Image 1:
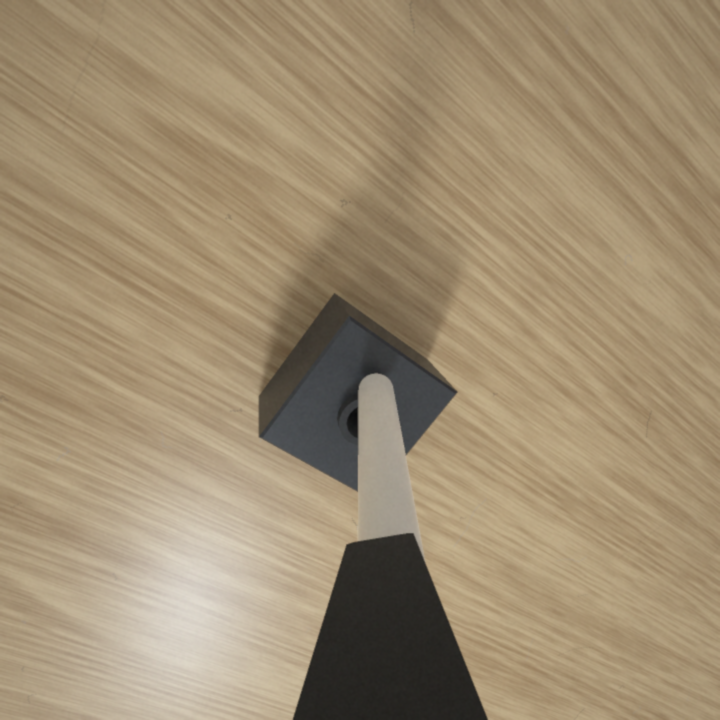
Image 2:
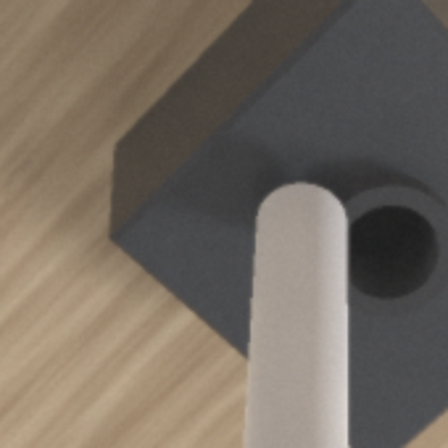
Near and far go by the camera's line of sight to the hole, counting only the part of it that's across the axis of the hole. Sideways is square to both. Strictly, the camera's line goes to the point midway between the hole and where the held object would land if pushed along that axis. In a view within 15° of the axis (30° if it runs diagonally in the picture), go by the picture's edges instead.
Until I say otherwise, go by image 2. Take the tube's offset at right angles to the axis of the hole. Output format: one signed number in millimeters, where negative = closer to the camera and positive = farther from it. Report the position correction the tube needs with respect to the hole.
7.5
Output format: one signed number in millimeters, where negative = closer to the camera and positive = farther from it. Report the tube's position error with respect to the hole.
-7.5
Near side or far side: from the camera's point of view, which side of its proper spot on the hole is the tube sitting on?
Near side
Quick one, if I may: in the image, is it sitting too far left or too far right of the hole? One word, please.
left
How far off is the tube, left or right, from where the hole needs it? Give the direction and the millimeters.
10.2 mm left
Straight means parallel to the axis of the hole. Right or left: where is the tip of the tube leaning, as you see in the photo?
right
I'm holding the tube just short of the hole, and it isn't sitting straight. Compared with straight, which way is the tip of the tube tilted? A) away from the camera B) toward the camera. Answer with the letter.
B
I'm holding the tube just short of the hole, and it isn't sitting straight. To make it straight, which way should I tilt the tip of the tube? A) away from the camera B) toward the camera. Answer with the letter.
A
